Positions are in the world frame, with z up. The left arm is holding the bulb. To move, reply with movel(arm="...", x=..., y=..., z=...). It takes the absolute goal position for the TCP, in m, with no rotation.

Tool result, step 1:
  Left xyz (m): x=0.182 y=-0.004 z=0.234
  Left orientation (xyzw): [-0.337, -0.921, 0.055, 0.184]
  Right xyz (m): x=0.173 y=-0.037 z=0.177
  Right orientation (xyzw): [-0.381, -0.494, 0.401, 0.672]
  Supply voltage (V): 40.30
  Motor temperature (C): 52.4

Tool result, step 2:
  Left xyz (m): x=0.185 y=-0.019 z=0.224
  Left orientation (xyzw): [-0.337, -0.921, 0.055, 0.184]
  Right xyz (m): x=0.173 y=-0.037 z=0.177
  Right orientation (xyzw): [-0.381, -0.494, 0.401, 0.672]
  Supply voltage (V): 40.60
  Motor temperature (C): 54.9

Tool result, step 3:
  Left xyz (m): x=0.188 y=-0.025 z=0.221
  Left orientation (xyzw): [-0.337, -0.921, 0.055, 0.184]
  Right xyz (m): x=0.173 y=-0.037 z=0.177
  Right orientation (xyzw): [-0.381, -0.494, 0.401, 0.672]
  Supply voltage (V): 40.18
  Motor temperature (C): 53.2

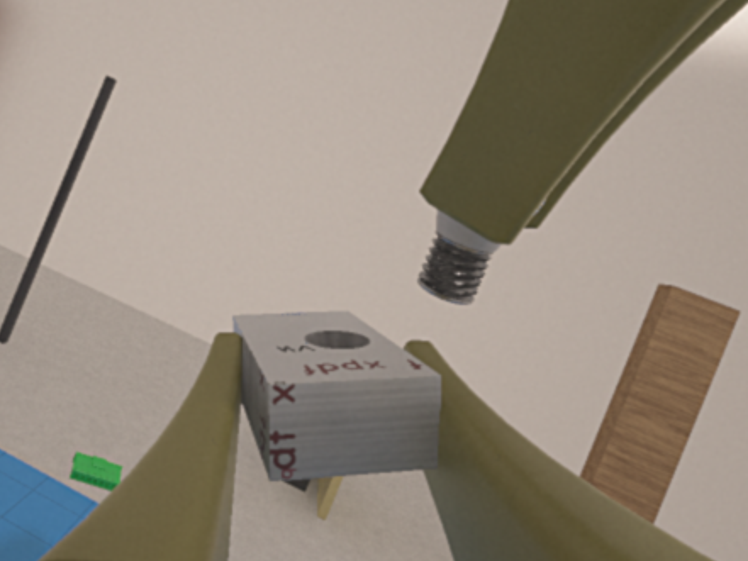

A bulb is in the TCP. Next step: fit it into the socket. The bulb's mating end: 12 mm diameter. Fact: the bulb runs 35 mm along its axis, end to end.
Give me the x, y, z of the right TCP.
x=0.173 y=-0.037 z=0.177

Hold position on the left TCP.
movel(arm="left", x=0.188, y=-0.025, z=0.221)
